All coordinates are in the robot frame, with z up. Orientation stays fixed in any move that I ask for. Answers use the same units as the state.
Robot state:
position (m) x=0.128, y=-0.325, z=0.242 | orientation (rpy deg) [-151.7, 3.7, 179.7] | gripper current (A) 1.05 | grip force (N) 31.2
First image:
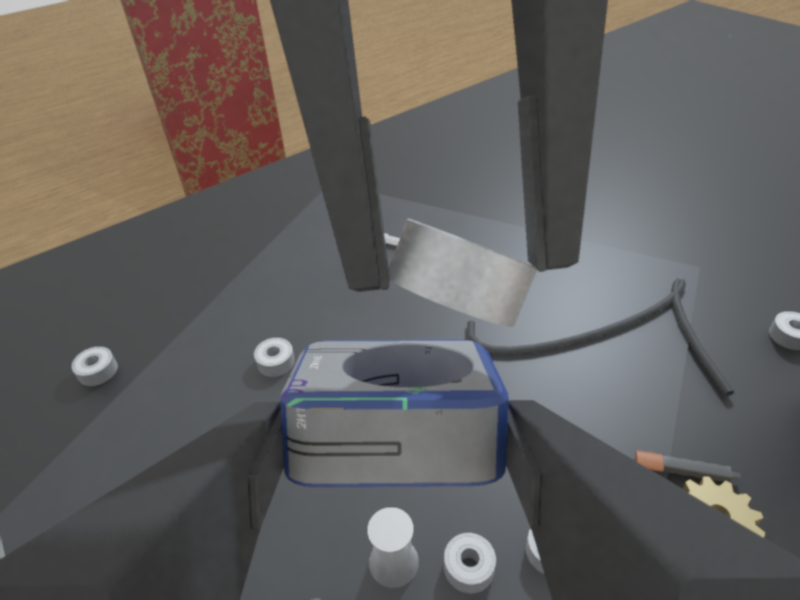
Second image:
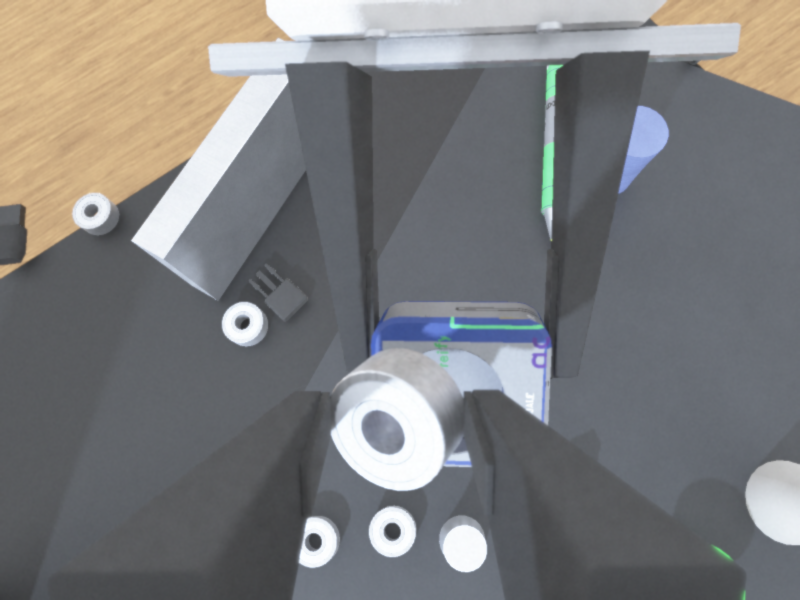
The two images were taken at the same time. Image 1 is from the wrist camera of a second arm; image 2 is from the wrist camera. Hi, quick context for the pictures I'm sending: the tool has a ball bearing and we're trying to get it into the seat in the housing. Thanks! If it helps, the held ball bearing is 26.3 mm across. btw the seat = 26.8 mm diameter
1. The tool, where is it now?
x=0.128, y=-0.325, z=0.242
